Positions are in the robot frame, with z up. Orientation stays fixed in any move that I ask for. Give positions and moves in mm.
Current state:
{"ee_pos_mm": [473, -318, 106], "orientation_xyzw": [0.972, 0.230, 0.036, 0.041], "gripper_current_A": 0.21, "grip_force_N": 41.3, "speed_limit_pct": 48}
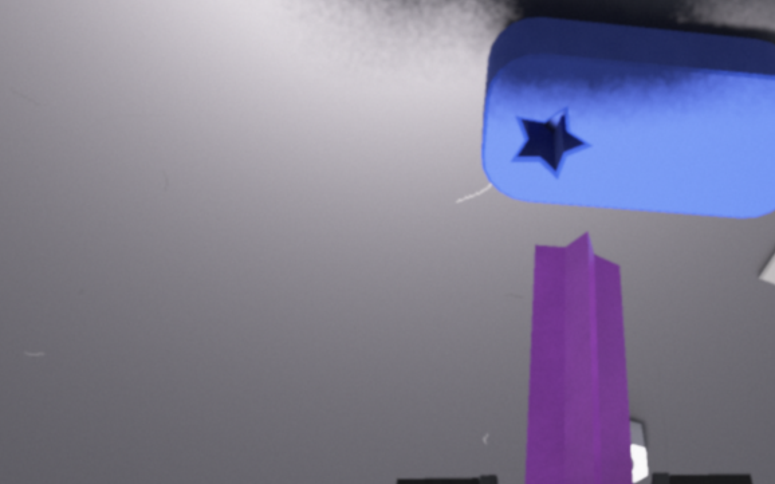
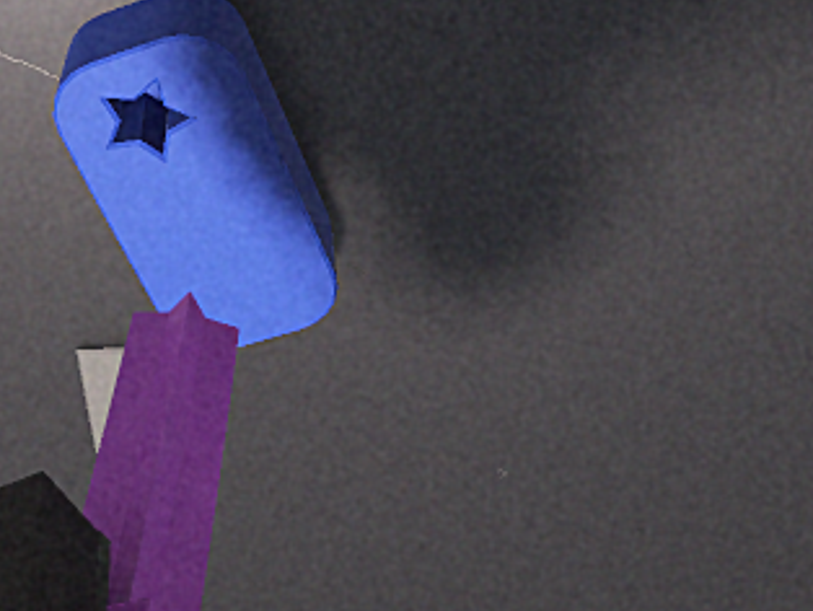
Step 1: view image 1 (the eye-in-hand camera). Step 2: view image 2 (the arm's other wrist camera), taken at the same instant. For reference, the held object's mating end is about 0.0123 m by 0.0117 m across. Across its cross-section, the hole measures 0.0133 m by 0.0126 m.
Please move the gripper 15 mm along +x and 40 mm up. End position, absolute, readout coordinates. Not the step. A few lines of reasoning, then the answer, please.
Now at [473, -318, 106]
Move by [15, 0, 40]
x: 473 + 15 = 488
y: -318 + 0 = -318
z: 106 + 40 = 146
Final answer: [488, -318, 146]
